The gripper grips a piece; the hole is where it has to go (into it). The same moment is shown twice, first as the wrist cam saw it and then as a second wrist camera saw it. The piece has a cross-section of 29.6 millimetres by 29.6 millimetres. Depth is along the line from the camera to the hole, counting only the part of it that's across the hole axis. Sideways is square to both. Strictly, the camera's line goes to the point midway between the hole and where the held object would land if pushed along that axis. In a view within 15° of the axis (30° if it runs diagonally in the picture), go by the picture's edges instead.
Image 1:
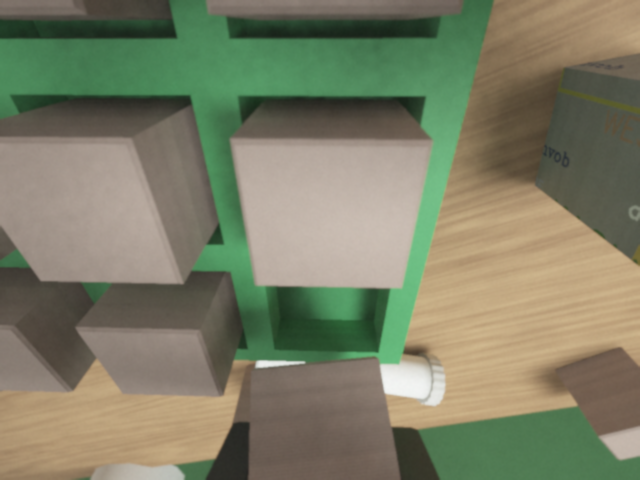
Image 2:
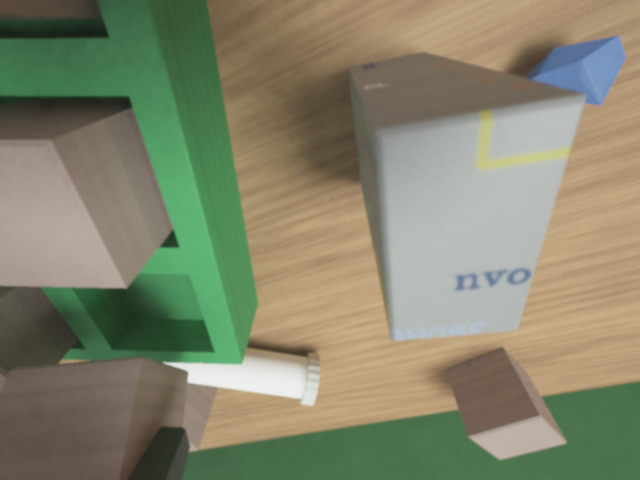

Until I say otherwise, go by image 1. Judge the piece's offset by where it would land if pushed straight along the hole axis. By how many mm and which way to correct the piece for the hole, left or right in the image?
2.8 mm right
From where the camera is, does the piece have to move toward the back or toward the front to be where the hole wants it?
front
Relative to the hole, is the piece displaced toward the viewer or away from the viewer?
Away from the viewer
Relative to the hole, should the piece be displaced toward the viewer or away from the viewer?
Toward the viewer
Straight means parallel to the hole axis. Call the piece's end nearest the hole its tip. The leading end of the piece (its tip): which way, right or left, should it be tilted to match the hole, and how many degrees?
Right, 7°
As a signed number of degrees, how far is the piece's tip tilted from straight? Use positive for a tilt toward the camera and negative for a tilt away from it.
+25°
